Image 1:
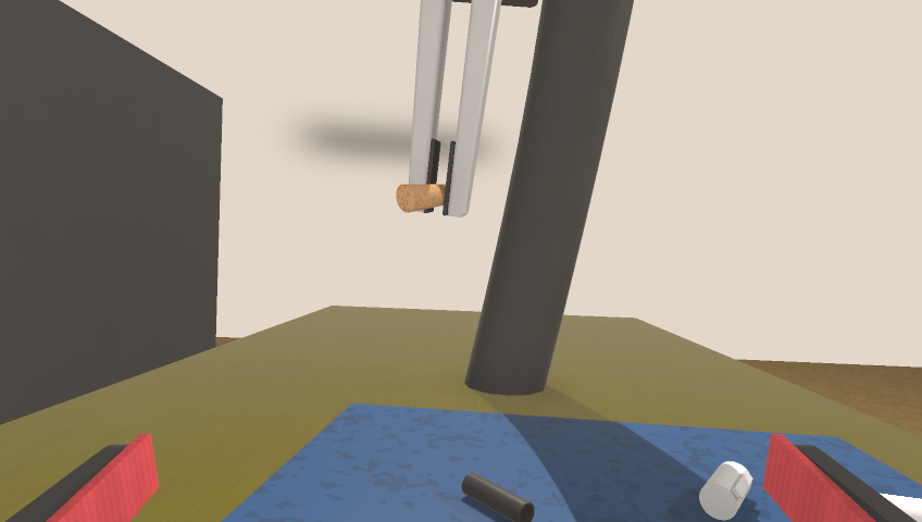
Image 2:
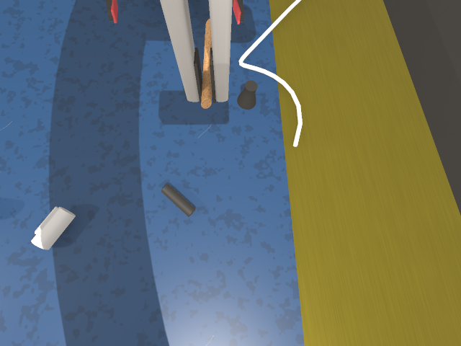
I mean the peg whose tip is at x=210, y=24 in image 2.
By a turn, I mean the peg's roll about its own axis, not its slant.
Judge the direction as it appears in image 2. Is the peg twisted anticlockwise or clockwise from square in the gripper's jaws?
clockwise
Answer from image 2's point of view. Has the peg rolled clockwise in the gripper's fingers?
yes
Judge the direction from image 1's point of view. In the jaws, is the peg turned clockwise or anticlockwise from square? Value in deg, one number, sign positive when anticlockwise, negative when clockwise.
20.0
